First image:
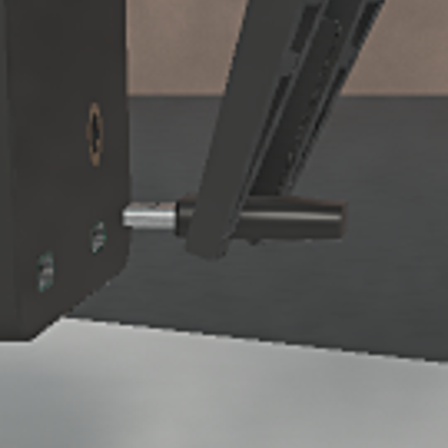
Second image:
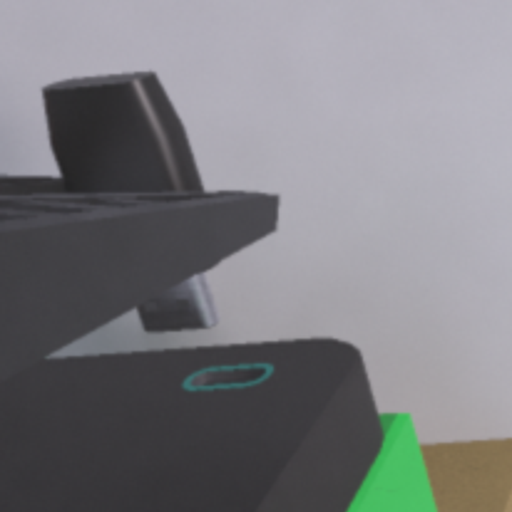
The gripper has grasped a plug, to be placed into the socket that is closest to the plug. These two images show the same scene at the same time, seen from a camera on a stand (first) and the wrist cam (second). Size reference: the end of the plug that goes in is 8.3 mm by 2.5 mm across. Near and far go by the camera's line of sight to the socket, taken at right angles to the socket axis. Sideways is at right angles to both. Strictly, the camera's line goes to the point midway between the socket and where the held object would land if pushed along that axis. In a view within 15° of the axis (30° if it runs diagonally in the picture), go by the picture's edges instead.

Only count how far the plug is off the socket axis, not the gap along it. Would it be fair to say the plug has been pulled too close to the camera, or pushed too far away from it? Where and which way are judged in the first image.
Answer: pulled
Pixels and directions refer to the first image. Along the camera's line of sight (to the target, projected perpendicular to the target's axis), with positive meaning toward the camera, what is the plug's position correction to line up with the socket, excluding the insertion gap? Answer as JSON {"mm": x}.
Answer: {"mm": -3}
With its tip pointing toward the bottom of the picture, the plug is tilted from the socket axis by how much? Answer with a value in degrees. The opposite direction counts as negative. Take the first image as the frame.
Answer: -2
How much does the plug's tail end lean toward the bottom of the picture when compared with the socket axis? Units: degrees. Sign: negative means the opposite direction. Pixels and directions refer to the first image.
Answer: 2
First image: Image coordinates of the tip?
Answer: [127, 214]
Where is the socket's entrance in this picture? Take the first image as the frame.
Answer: [45, 271]
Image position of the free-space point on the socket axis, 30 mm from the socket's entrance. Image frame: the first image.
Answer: [269, 270]
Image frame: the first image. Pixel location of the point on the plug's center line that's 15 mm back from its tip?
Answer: [242, 217]
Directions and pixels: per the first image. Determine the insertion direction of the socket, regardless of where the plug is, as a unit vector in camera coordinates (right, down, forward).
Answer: [-0.97, 0.00, 0.22]
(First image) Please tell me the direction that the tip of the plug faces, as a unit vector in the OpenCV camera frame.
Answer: [-0.98, -0.04, 0.20]
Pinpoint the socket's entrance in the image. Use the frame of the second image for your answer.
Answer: [228, 377]
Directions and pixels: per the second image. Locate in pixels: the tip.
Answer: [183, 326]
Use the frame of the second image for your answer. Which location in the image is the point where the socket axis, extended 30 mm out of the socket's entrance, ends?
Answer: [149, 148]
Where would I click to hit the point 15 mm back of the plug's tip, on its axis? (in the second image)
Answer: [140, 200]
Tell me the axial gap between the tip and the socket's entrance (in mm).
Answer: 12 mm
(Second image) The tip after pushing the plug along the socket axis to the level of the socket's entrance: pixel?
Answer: [214, 415]
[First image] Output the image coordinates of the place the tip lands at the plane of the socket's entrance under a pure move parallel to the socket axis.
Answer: [39, 215]
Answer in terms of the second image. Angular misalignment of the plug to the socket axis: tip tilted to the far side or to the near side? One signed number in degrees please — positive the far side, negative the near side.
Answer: -2
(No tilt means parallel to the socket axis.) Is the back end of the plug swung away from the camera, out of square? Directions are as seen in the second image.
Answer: Yes
